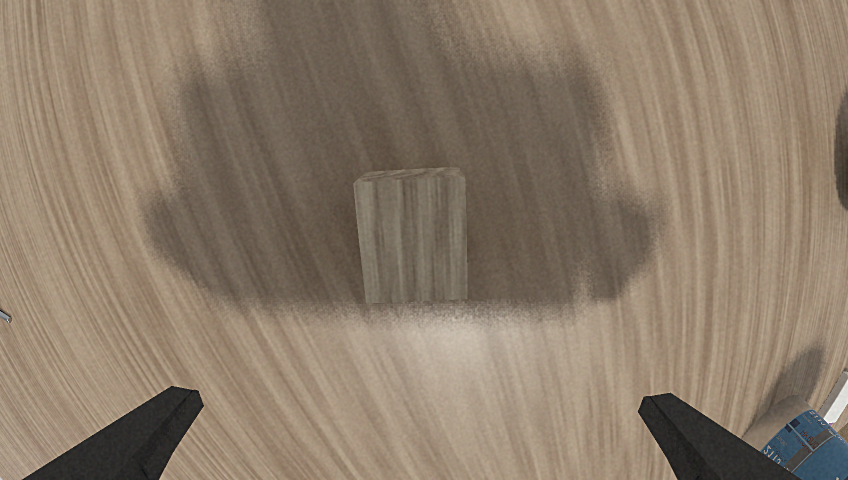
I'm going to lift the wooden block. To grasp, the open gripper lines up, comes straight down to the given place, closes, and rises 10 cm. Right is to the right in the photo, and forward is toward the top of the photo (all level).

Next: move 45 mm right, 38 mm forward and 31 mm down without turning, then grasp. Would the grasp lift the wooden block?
No

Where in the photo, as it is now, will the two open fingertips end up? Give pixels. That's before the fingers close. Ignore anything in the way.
(382, 216) and (727, 225)

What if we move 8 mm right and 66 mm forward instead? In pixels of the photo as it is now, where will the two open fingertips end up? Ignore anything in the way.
(175, 116) and (726, 133)
